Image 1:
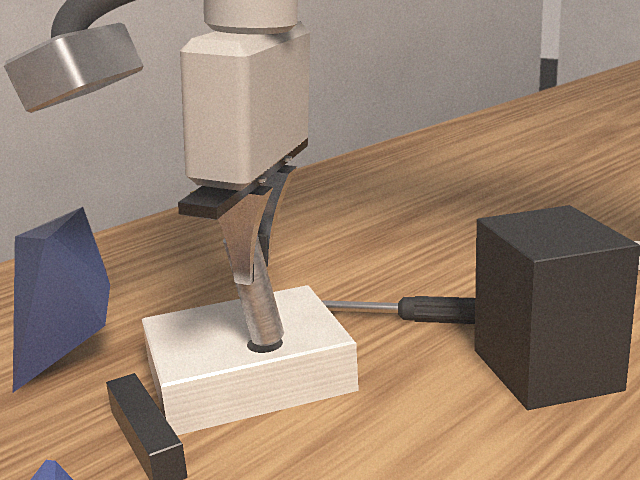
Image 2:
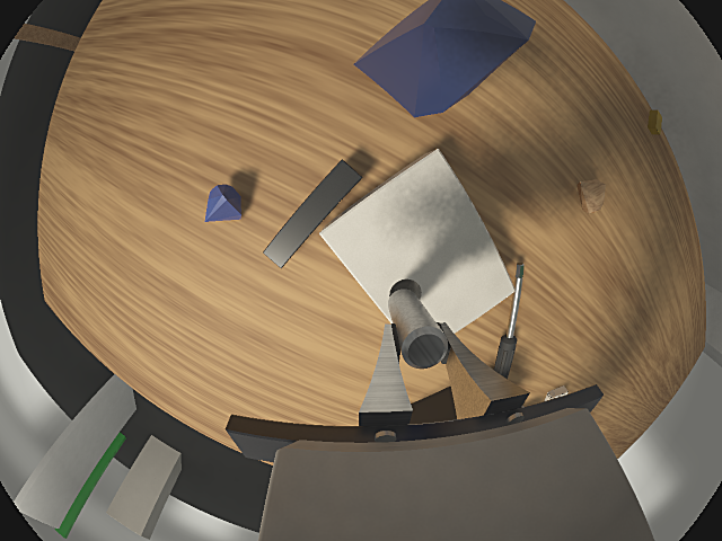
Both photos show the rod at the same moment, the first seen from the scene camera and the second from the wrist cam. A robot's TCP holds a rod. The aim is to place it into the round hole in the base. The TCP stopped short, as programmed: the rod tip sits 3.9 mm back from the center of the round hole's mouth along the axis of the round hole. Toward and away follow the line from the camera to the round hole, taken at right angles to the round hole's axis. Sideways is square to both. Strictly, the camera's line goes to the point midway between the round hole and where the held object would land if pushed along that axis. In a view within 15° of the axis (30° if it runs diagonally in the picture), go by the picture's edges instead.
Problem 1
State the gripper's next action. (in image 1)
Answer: Swing the rod's rear end 9° right and 4° toward the camera, pivoting on its tip. Shift the rod 2.3 mm left and 3.3 mm away from the camera. Then guide it straight in.
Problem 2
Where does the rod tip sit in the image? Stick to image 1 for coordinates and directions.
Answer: [269, 339]
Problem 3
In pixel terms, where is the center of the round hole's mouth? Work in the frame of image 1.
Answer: [264, 343]
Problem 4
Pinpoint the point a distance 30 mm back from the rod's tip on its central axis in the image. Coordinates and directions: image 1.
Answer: [254, 286]
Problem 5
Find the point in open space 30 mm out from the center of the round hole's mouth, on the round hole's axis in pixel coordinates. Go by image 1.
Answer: [259, 291]
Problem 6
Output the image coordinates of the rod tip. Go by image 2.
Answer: [402, 302]
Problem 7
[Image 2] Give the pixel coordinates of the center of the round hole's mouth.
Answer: [405, 294]
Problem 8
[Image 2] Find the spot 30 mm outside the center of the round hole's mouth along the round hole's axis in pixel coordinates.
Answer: [415, 321]
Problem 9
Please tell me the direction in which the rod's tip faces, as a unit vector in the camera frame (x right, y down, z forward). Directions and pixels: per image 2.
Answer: [0.01, -0.16, 0.99]
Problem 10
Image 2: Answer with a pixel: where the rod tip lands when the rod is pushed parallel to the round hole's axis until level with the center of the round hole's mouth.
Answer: [401, 299]
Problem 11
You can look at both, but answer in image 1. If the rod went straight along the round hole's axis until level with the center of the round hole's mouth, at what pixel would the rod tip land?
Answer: [269, 346]
